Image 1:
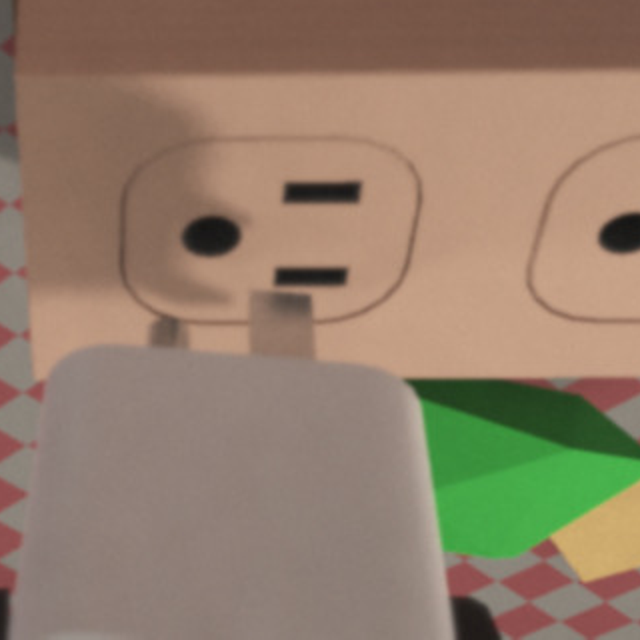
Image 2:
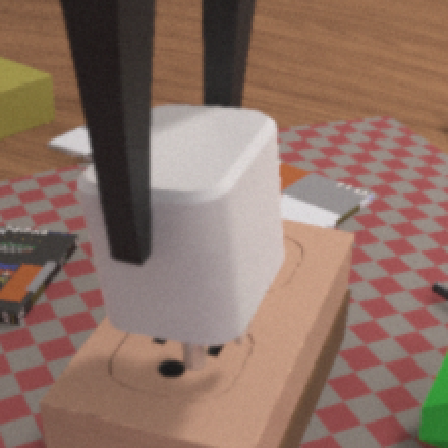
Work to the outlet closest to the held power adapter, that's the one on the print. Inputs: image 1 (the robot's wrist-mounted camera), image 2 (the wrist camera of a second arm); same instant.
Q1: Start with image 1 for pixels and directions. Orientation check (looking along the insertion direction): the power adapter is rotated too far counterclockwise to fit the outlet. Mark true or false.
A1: False
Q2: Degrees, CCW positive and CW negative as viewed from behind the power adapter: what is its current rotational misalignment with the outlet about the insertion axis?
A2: -1.7°
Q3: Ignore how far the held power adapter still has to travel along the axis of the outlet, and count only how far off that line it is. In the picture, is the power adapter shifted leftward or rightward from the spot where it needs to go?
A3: It's shifted leftward.
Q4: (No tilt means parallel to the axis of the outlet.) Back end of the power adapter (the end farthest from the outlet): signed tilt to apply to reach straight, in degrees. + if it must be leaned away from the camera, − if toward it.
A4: 6.2°
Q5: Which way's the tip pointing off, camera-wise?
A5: Away from the camera.
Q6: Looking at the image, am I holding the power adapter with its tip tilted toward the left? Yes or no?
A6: No
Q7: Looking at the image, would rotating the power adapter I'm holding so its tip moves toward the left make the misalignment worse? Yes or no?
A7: No
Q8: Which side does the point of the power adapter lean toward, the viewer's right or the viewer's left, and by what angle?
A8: The viewer's right, 4.1°
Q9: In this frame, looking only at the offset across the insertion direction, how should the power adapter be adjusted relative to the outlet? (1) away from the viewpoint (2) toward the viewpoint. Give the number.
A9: 2
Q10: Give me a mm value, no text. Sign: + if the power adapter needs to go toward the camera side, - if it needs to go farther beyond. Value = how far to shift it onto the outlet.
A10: 6.8
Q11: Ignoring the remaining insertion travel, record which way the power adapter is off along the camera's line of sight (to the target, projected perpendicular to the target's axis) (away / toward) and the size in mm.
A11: Away, 6.8 mm
